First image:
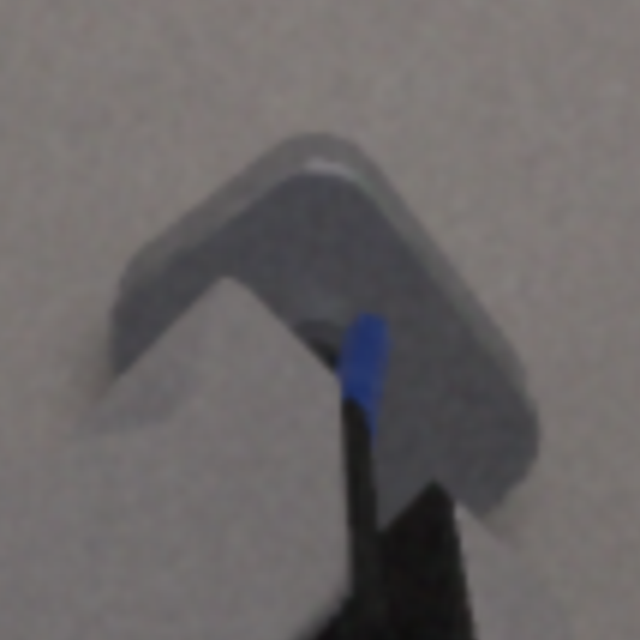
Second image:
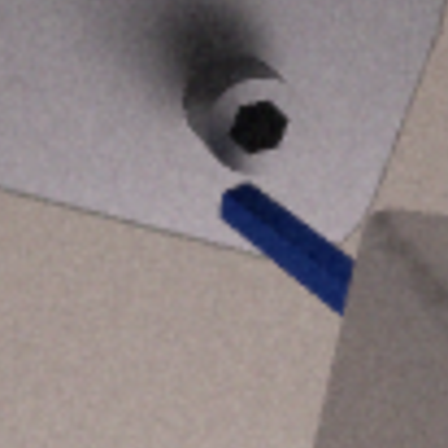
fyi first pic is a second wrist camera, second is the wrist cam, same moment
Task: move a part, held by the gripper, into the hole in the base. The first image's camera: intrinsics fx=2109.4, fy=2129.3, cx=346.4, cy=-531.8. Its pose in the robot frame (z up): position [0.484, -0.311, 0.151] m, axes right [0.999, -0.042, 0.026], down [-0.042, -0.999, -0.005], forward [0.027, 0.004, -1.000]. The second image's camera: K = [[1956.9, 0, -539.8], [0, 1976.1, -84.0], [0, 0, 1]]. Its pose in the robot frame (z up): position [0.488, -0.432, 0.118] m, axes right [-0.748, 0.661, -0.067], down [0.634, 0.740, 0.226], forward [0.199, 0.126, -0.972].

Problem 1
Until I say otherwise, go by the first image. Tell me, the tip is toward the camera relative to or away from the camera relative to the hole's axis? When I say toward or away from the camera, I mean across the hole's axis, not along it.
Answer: Toward
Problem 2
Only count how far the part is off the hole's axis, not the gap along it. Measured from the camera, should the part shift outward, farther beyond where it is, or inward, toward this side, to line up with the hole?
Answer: Outward
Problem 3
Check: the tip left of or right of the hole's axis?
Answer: Right
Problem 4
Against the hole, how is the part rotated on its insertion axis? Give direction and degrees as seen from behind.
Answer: Anticlockwise 8.1°
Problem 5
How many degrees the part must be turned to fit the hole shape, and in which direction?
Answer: 8.1° clockwise
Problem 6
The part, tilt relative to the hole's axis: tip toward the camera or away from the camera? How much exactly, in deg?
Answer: Away, 3.3°
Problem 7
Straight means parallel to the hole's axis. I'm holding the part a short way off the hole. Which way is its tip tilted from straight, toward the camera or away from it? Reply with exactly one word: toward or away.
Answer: away
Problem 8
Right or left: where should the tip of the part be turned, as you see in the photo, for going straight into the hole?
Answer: left
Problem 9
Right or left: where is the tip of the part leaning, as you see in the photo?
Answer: right
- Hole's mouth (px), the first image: (316, 363)
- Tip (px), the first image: (369, 334)
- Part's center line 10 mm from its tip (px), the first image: (358, 387)
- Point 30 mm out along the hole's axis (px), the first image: (322, 581)
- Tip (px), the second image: (241, 205)
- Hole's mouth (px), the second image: (259, 127)
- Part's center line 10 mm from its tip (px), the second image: (319, 265)
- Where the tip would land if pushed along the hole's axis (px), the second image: (233, 195)
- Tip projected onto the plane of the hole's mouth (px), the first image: (368, 324)
